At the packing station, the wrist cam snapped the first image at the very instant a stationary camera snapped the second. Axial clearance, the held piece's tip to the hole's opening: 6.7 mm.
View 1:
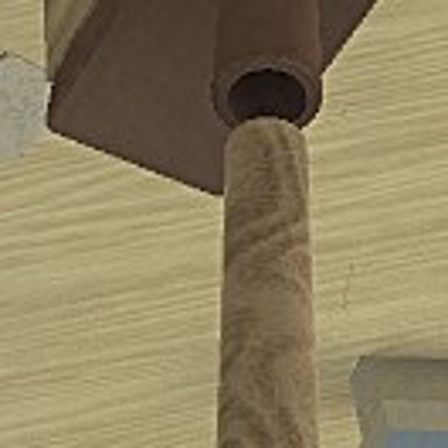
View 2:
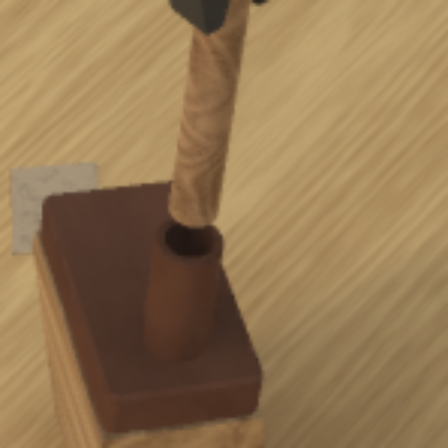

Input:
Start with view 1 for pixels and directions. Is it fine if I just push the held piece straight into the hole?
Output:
Yes. It's lined up and straight, so slide it straight in.
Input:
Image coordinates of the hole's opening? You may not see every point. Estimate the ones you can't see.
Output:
(267, 99)
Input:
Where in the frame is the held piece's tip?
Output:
(266, 142)
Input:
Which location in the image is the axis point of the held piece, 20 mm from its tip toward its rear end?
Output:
(267, 290)
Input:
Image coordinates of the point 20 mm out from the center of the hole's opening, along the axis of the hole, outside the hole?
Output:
(267, 236)
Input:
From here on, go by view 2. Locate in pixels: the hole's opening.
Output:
(189, 239)
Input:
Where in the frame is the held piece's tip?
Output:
(193, 212)
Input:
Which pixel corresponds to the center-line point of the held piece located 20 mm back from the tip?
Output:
(205, 130)
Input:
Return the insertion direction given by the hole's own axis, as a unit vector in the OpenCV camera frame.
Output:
[-0.12, 0.66, 0.75]
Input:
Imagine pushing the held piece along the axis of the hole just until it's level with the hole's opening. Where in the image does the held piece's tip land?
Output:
(189, 239)
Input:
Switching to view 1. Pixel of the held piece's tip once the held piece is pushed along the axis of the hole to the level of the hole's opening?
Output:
(267, 100)
